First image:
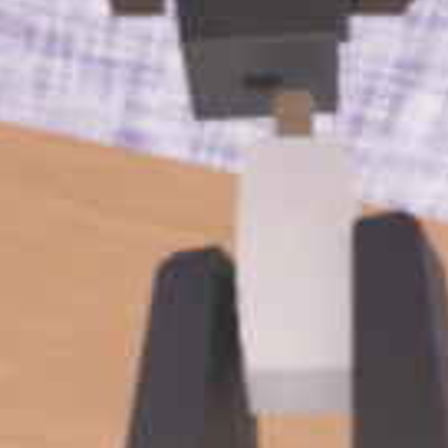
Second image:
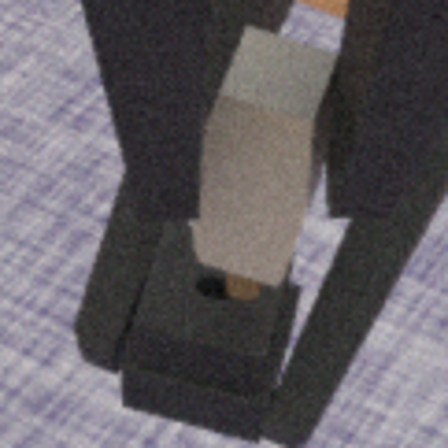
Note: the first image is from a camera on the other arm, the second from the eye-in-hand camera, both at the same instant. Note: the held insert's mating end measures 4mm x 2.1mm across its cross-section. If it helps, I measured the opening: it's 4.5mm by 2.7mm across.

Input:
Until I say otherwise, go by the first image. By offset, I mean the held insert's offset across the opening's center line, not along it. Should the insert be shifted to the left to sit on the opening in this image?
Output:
Yes

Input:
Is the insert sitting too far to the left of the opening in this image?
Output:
No

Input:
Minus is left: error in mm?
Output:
3.4 mm

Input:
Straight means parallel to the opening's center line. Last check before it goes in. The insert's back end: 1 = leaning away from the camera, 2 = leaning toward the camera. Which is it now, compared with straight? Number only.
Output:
2

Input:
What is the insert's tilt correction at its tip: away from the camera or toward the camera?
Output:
The tip needs 8° toward the camera.
